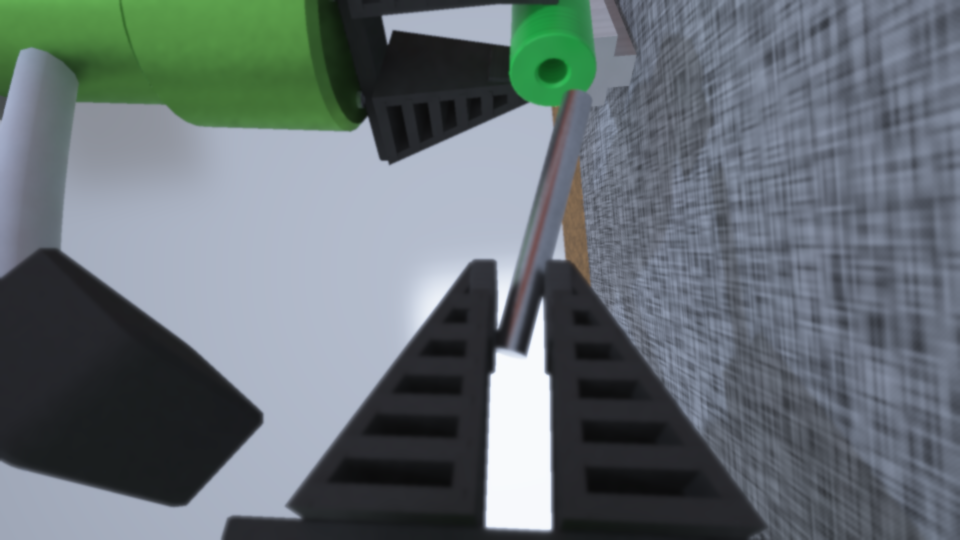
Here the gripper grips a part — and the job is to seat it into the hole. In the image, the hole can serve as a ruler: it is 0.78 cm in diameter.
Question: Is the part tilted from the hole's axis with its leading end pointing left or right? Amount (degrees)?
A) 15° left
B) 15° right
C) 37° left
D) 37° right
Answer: B
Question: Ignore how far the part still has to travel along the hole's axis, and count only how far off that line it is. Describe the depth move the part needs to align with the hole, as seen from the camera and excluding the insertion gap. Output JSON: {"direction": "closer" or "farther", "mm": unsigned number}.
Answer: {"direction": "farther", "mm": 1}
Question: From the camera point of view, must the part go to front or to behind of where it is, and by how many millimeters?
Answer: To behind, 1 mm
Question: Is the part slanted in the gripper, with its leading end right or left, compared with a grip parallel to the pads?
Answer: Right
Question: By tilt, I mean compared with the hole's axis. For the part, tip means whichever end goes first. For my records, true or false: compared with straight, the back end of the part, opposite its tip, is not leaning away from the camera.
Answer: False
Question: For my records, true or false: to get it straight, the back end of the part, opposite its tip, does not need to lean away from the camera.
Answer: True
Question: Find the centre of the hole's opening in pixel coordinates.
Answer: (552, 73)
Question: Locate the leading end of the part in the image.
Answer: (577, 99)
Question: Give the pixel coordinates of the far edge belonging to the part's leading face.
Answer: (578, 109)
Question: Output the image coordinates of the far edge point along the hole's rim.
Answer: (553, 85)
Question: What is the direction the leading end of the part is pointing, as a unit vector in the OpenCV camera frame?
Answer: [0.27, -0.91, 0.30]
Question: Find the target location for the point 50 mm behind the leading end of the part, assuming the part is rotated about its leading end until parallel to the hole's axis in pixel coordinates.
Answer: (589, 269)
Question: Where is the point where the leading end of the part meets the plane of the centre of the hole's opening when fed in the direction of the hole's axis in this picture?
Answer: (574, 68)
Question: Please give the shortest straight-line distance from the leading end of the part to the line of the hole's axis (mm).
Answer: 6 mm
